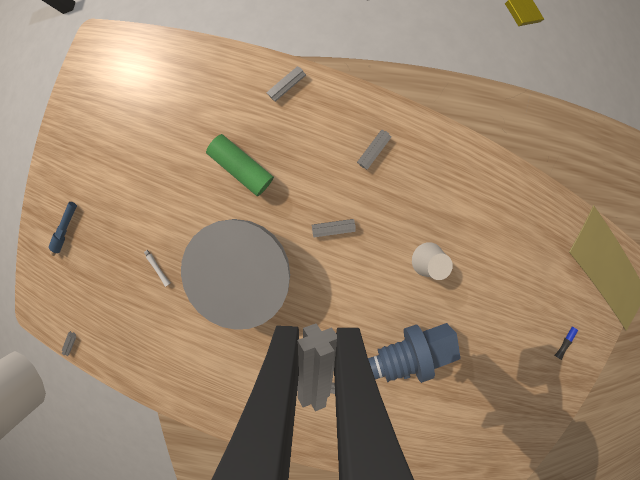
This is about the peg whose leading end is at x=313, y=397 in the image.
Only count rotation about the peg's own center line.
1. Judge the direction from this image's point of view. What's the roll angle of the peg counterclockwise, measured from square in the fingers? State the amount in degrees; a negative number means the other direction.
+28
